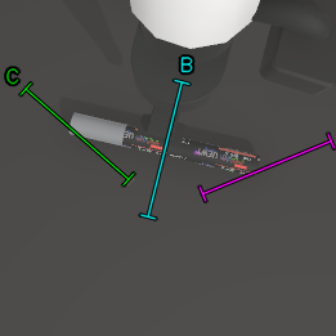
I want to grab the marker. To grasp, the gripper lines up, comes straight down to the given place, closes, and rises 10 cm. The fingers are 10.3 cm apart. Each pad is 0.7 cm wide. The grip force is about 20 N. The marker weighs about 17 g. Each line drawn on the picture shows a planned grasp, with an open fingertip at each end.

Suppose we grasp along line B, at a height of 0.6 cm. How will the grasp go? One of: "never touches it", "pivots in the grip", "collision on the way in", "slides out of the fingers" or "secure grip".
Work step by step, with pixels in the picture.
Open fingertips: [148, 216] and [181, 82]
Way in: clear.
The fingers overlap it by 1.0 cm from their tips.
Width at the pads: 1.5 cm
Once gripped, the pads press on it head-on.
Weight: about 17 g
Center of mass: [163, 144], 0.2 cm horizontally from the middle of where it's gripped
The pads can hold that.
Answer: secure grip
